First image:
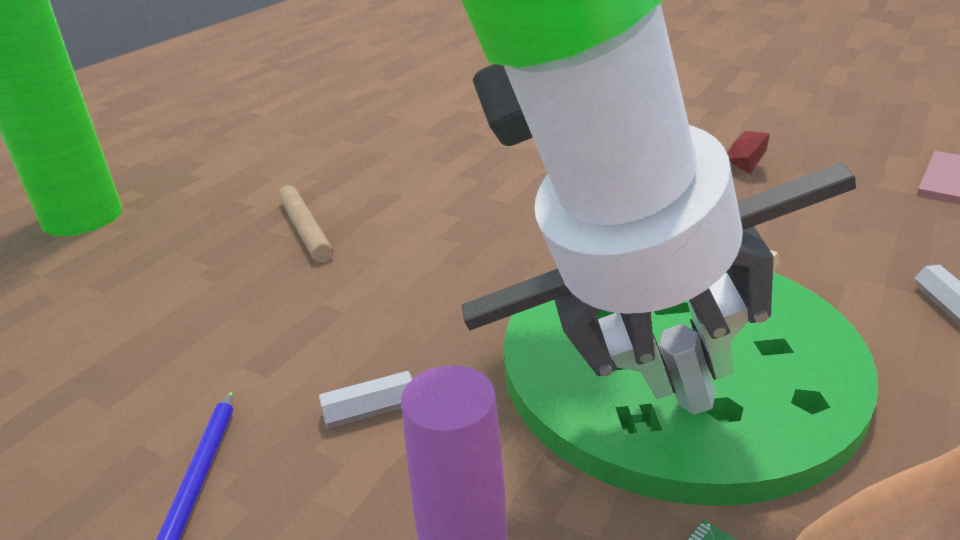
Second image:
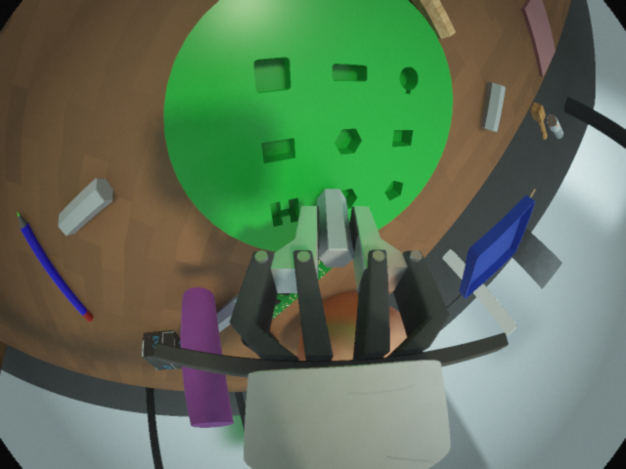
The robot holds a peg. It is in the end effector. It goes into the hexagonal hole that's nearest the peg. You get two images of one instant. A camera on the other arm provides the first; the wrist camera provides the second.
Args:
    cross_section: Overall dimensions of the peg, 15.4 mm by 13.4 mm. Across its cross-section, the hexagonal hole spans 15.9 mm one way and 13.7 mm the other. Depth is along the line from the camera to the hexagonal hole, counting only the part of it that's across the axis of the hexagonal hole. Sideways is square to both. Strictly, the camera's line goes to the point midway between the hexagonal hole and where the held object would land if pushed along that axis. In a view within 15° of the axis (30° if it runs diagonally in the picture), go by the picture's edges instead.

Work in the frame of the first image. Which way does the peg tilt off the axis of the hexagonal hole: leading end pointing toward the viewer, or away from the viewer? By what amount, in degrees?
Away, 16 deg
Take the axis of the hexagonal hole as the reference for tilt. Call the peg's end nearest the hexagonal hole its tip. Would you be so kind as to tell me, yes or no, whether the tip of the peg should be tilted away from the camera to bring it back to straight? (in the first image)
No
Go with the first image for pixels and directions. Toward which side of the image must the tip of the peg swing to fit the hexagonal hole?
Left
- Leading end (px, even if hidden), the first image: (697, 399)
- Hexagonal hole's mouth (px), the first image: (724, 409)
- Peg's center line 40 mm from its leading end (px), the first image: (678, 339)
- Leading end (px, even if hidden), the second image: (331, 198)
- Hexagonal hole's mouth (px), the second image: (345, 199)
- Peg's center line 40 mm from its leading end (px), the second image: (336, 258)
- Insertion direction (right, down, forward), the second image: [-0.33, -0.60, 0.72]
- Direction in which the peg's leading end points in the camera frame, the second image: [0.00, -0.75, 0.66]
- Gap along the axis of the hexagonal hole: 3 mm
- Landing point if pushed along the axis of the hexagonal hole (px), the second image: (329, 196)
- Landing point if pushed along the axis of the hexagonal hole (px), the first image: (696, 404)
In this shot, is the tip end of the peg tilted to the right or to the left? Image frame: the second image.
It's tilted to the right.
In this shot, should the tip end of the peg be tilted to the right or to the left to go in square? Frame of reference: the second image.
It should be tilted to the left.
